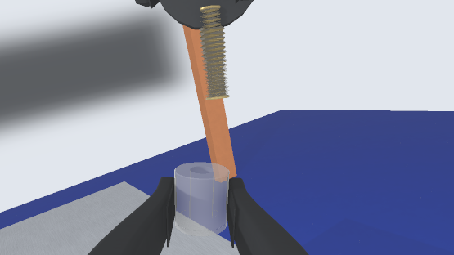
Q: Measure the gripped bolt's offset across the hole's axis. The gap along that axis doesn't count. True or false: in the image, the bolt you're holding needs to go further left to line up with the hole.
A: True

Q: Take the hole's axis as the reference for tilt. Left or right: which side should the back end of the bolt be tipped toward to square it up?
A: Right

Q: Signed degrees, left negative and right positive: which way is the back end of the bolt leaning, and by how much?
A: -7°

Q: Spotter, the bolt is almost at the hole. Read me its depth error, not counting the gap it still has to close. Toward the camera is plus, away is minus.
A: -3 mm

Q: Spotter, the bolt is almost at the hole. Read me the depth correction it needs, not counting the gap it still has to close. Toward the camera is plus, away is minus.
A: +3 mm

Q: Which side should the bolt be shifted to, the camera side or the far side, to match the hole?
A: The camera side, 3 mm.
